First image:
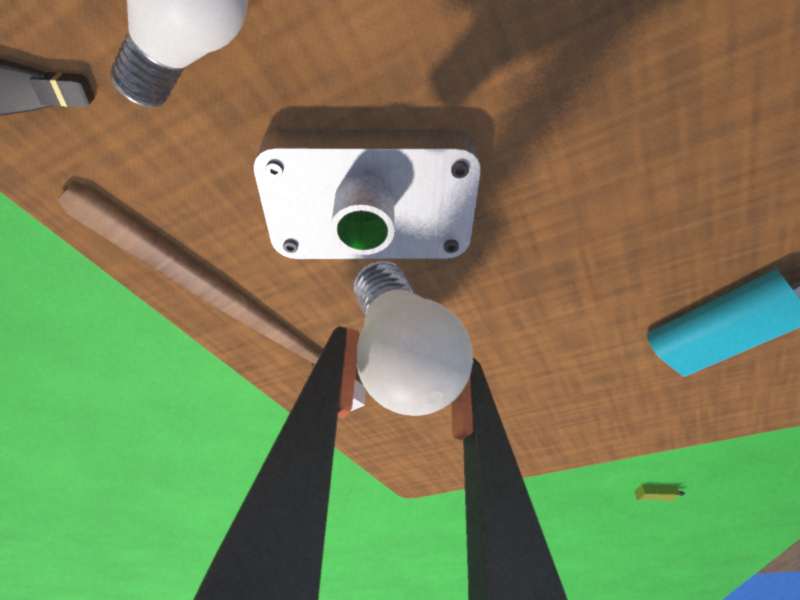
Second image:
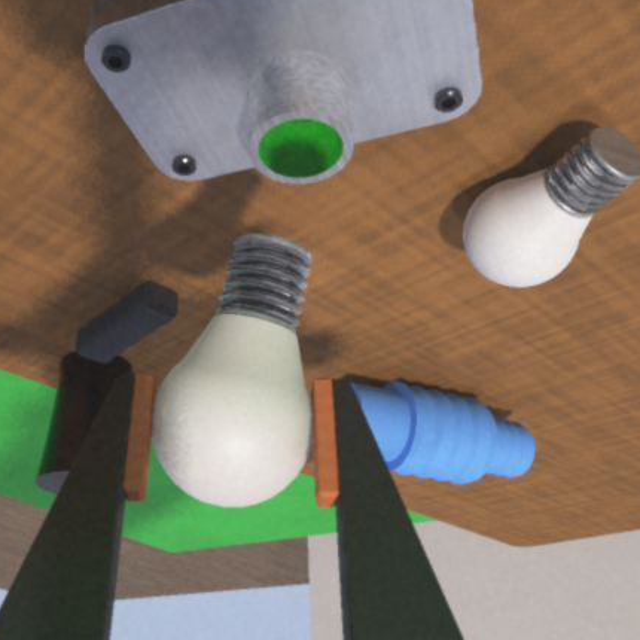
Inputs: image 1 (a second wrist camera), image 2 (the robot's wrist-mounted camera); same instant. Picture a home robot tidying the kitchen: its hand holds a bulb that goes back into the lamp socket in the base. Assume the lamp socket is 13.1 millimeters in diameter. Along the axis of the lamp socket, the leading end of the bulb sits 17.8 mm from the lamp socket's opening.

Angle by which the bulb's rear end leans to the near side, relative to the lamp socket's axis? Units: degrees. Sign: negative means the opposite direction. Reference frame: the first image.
12
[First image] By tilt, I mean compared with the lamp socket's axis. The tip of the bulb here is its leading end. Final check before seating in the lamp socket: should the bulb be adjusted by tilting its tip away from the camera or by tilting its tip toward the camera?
It should be adjusted by tilting its tip 12° toward the camera.
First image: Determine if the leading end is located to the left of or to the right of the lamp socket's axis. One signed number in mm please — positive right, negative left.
4.3
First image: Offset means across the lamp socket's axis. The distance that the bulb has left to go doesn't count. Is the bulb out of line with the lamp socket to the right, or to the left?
right
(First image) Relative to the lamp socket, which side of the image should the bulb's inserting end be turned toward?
Right
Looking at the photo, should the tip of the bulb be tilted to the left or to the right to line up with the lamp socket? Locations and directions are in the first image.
To the right.
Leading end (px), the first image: (378, 281)
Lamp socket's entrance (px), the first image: (362, 231)
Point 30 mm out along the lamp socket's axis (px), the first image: (356, 322)
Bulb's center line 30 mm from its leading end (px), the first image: (421, 371)
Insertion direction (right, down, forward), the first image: [-0.01, -0.74, 0.67]
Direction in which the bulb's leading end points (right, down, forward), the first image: [-0.30, -0.58, 0.76]
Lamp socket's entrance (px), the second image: (300, 149)
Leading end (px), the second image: (273, 249)
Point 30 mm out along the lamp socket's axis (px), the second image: (305, 318)
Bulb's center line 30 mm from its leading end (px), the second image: (224, 455)
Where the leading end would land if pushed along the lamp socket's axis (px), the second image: (273, 155)
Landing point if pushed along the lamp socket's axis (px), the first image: (379, 231)
